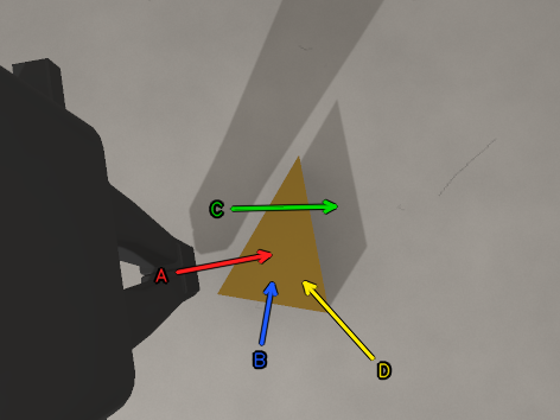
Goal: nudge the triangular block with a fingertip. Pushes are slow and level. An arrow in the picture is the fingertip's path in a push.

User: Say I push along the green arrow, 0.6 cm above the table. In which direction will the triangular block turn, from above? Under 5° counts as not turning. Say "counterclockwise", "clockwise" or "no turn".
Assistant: clockwise
